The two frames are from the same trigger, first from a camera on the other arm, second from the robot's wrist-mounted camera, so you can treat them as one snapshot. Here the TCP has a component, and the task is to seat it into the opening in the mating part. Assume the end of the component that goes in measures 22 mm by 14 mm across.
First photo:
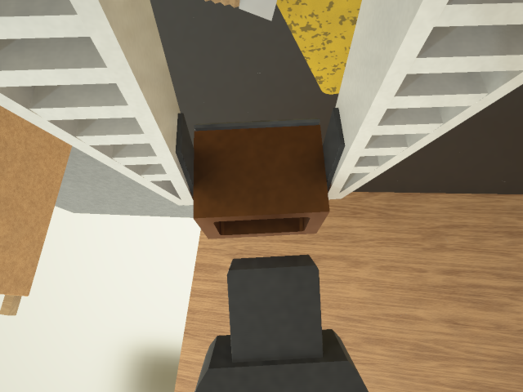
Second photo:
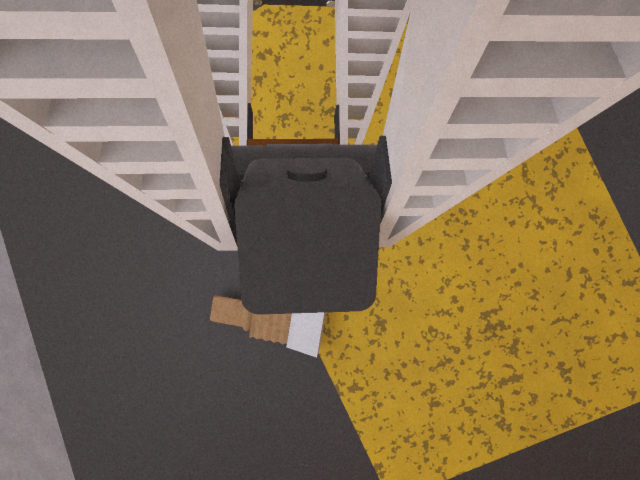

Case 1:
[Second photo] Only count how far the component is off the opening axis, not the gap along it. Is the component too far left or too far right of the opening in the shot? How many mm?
Right, 2.0 mm

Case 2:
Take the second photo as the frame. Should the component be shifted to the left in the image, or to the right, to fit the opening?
It should be shifted to the left.

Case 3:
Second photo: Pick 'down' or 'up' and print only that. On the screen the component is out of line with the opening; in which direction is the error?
up

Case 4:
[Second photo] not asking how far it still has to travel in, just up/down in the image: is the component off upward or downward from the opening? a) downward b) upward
b

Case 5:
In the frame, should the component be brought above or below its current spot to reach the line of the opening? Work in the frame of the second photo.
Below

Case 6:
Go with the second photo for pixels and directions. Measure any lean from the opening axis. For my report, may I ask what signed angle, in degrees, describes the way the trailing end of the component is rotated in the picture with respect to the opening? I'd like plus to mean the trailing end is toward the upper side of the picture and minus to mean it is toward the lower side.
-20.2°
